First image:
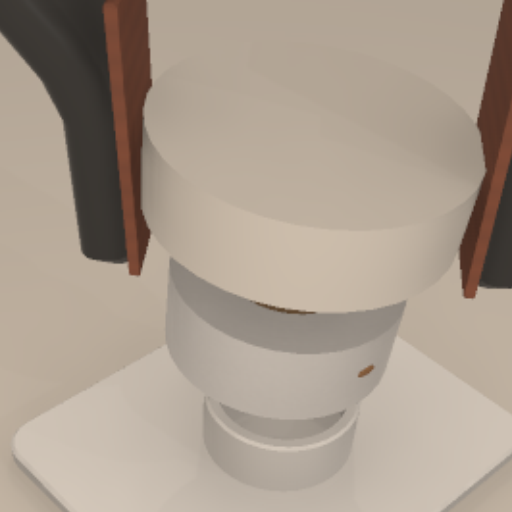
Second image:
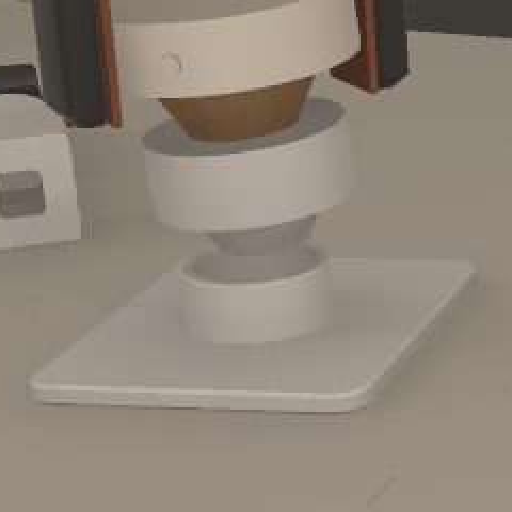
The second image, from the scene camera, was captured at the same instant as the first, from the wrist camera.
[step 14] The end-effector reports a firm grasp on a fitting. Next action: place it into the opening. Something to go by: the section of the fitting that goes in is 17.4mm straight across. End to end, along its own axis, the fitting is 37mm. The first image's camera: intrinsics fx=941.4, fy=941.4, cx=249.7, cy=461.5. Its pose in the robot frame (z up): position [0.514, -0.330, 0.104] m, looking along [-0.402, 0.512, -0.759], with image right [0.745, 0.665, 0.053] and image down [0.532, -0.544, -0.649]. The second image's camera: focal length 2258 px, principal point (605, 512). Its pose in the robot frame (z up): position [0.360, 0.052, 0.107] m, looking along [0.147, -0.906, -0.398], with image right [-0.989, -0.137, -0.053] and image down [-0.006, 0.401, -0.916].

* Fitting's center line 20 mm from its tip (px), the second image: (240, 107)
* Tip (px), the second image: (264, 240)
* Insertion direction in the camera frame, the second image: [0.05, 0.92, 0.40]
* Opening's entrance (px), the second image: (254, 262)
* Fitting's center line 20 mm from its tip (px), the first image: (293, 253)
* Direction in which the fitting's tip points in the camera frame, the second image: [0.11, 0.90, 0.43]
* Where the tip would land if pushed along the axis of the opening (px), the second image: (266, 260)
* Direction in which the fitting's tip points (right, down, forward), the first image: [-0.12, 0.64, 0.76]
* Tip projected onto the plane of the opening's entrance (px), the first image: (269, 388)

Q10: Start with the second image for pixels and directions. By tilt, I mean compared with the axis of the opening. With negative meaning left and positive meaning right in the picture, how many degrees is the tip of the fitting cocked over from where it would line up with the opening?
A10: 3°

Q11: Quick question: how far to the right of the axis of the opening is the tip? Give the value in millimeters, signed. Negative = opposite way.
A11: 1.8
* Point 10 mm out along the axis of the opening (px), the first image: (288, 335)

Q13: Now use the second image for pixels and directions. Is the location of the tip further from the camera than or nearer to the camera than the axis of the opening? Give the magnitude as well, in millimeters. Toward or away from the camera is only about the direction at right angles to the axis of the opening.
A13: 0.6 mm further
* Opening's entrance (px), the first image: (282, 390)
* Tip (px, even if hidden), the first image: (270, 372)
